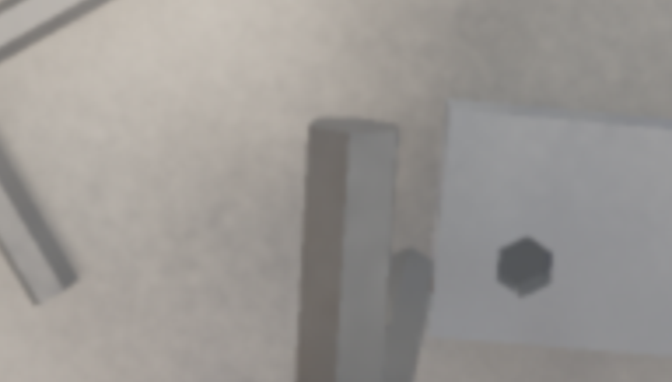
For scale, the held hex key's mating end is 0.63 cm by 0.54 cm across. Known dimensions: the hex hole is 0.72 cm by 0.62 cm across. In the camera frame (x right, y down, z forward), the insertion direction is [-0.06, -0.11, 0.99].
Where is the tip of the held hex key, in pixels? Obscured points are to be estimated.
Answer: (409, 272)

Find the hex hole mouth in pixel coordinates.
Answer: (524, 266)

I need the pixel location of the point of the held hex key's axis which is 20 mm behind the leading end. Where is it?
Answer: (397, 318)

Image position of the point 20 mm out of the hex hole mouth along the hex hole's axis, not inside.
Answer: (541, 303)

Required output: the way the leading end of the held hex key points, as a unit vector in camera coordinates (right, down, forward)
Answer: [0.03, -0.15, 0.99]

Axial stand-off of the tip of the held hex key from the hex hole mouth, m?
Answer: Can't tell exactly when looking along the axis: about 0.000 to 0.009 m. A side view would settle it.

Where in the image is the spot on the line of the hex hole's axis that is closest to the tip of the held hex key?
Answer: (526, 269)

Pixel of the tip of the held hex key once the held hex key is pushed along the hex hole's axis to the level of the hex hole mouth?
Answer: (408, 269)

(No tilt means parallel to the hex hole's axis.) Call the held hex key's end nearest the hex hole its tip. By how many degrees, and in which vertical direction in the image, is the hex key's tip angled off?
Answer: 2.5° up

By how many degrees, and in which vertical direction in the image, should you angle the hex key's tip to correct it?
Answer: 2.5° down

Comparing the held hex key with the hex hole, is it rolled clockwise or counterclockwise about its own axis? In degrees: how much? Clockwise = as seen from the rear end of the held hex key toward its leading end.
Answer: 1.9° counterclockwise

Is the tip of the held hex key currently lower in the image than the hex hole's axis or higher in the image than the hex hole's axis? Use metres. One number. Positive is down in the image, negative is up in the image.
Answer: 0.000

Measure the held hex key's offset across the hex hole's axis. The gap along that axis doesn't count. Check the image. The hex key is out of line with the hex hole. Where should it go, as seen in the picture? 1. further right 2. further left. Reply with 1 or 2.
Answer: 1

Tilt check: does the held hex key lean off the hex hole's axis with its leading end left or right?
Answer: right

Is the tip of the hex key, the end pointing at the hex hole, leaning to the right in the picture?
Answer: Yes
